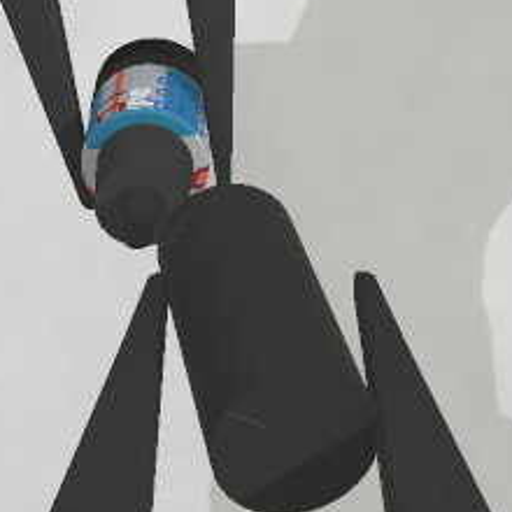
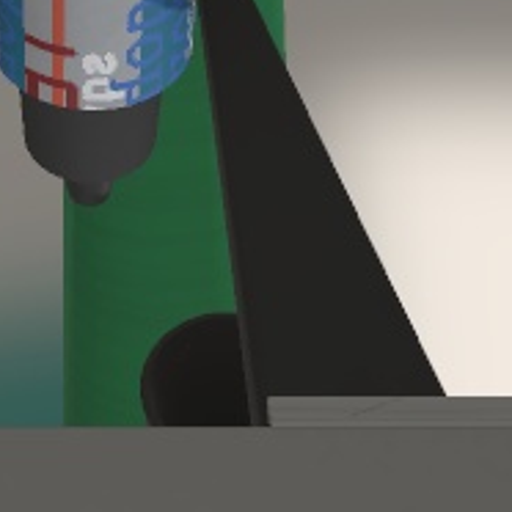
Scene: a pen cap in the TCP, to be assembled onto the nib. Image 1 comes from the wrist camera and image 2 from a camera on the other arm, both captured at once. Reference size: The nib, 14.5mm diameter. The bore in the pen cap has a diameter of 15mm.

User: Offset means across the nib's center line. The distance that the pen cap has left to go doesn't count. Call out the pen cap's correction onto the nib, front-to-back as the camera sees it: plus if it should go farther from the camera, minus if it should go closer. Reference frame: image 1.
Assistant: +10.9 mm
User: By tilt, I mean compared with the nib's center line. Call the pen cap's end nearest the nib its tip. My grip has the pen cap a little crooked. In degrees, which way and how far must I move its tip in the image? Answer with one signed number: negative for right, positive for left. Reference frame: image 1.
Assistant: -10°
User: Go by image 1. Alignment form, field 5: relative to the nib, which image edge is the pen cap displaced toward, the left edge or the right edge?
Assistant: Right edge
